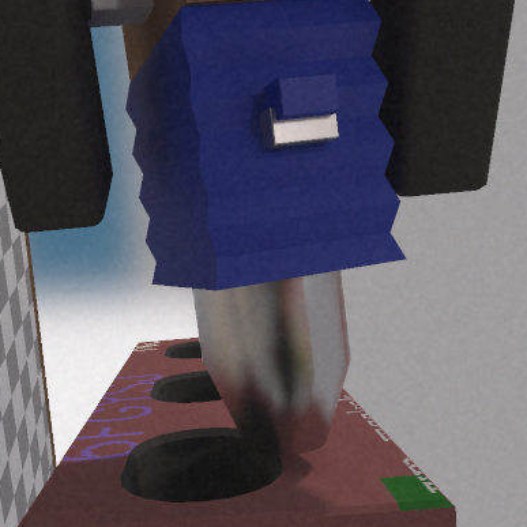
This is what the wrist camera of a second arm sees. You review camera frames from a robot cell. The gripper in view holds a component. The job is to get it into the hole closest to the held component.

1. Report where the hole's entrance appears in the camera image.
x=201, y=458
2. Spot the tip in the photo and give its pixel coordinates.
x=282, y=438
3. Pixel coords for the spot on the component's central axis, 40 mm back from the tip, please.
x=231, y=48
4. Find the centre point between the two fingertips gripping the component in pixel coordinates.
x=241, y=185
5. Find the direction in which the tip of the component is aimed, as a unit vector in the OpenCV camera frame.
[0.14, 0.98, 0.12]
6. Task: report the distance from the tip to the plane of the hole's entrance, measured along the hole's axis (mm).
2.2 mm
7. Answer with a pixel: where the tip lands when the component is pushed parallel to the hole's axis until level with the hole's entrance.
x=283, y=458
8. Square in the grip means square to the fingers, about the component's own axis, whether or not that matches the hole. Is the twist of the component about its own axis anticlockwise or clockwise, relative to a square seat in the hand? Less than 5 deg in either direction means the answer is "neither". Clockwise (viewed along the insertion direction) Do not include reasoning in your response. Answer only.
Anticlockwise
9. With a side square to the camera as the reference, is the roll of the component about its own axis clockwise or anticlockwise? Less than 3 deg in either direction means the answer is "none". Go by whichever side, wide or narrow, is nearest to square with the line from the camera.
Anticlockwise
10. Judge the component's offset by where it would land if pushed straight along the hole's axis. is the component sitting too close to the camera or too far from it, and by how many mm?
too close to the camera, 1.7 mm
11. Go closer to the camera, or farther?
Farther.
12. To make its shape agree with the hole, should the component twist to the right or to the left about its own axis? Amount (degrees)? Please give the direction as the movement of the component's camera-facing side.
Left, 17 deg
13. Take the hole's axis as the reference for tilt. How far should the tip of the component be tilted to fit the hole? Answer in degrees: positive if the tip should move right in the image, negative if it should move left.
-3°
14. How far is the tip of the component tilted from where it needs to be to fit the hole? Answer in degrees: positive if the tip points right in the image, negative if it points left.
+3°
